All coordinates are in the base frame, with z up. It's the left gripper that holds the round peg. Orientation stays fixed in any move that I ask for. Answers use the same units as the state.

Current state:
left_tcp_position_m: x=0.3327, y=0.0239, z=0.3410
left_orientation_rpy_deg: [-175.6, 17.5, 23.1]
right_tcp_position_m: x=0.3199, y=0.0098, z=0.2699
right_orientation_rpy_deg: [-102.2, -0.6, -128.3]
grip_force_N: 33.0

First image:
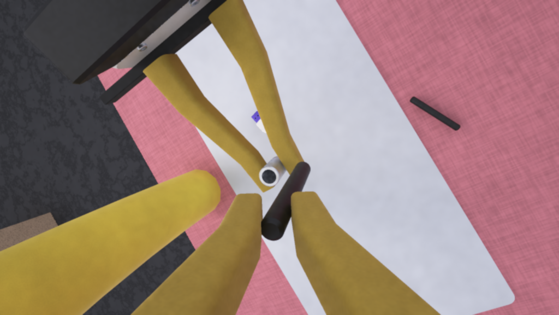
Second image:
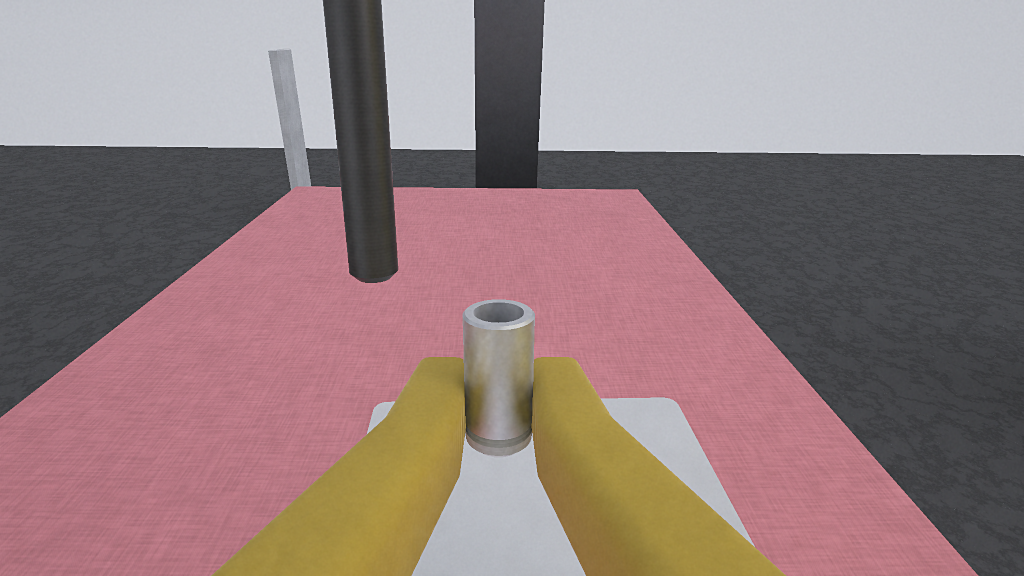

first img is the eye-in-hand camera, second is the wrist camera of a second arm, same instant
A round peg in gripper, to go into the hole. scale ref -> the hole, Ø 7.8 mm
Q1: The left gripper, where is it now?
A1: x=0.3327, y=0.0239, z=0.3410
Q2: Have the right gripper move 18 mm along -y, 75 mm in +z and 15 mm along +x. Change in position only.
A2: x=0.0150, y=-0.0180, z=0.0750
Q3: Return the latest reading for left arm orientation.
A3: [-175.6, 17.5, 23.1]
